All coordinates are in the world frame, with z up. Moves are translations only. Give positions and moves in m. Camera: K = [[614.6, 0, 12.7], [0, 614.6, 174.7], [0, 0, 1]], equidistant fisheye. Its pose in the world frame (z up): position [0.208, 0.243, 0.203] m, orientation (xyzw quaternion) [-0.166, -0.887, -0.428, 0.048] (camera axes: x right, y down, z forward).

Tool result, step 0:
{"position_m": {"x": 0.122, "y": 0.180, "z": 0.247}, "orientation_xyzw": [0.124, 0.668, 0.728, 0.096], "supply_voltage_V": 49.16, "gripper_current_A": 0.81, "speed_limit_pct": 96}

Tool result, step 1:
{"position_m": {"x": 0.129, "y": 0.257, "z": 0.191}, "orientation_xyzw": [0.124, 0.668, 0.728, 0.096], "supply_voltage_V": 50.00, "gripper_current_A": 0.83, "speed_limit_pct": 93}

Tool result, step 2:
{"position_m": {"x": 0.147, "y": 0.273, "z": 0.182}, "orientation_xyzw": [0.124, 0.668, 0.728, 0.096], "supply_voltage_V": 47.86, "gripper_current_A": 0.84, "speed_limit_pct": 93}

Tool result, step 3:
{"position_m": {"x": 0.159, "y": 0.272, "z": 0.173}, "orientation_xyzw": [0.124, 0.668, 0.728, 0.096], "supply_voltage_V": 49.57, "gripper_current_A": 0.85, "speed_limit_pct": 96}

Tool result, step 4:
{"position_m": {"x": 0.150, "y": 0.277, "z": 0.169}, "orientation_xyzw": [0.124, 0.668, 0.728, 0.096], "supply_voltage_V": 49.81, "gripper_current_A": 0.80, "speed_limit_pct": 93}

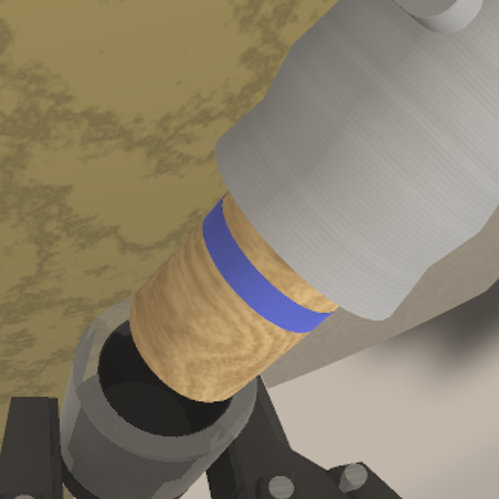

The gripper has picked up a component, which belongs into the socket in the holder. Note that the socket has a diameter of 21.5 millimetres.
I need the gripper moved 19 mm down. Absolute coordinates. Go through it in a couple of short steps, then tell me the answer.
Now at {"x": 0.150, "y": 0.277, "z": 0.169}
Move by {"x": 0.000, "y": 0.000, "z": -0.019}
x: 0.150 + 0.000 = 0.150
y: 0.277 + 0.000 = 0.277
z: 0.169 - 0.019 = 0.150
Final answer: {"x": 0.150, "y": 0.277, "z": 0.150}

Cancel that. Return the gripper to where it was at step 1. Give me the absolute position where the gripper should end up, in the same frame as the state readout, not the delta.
{"x": 0.129, "y": 0.257, "z": 0.191}

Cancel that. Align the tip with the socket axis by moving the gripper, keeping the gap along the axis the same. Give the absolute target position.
{"x": 0.148, "y": 0.278, "z": 0.167}
